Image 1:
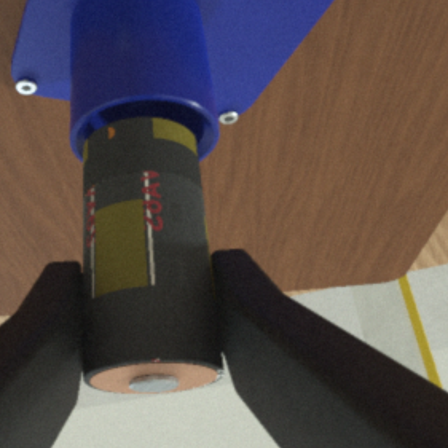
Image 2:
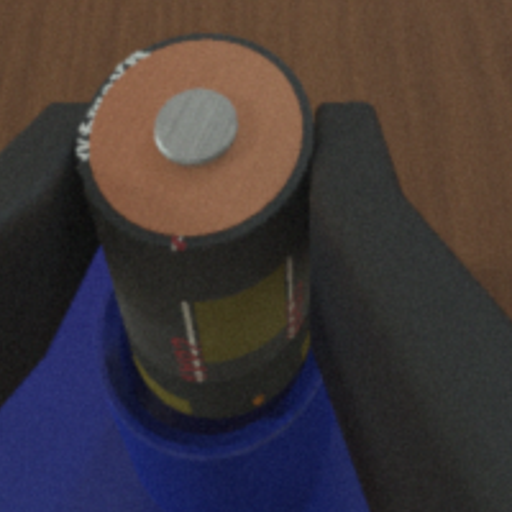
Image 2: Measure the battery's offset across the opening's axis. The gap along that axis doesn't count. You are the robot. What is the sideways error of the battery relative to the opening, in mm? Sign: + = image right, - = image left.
+1 mm
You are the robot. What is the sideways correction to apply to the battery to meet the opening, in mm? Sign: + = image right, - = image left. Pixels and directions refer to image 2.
-1 mm
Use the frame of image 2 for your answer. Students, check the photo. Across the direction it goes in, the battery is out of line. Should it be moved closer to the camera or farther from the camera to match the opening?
Farther
